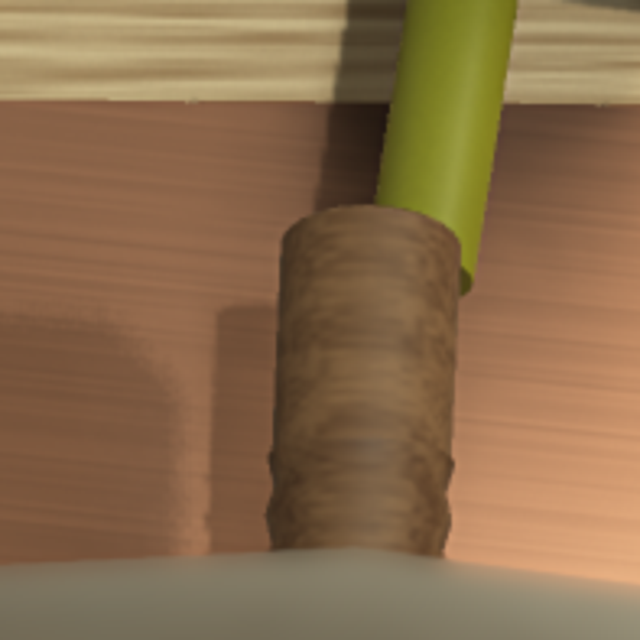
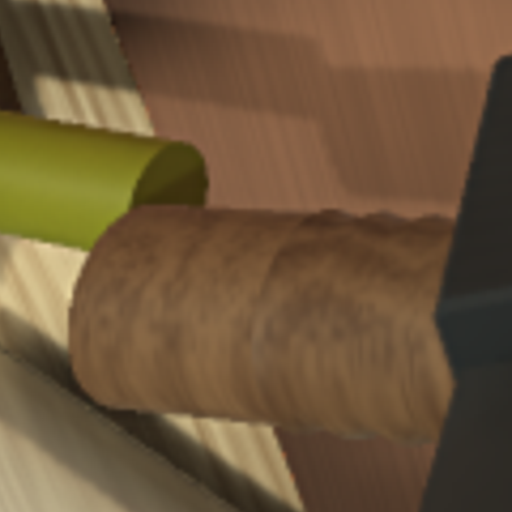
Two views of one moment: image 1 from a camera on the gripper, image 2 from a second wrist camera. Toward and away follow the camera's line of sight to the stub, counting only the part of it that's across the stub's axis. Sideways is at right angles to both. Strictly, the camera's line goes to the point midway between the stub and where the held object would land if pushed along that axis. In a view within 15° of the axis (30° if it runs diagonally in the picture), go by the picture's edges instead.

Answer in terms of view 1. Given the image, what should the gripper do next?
Swing the held cover's tail end 7° left, pivoting on its leading end. Move the held cover 5 mm right and 7 mm away from the camera. Then guide it straight on.
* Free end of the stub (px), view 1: (418, 277)
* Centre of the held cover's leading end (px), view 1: (370, 245)
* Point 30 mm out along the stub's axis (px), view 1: (367, 597)
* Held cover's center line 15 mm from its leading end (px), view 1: (363, 420)
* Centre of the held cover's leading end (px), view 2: (136, 303)
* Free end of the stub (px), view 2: (169, 202)
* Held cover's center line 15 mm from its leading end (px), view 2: (282, 315)
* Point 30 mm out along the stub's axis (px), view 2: (469, 259)
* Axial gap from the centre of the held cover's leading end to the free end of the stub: 1 mm
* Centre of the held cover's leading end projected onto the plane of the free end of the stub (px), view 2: (126, 301)
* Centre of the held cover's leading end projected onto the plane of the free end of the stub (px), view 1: (372, 234)
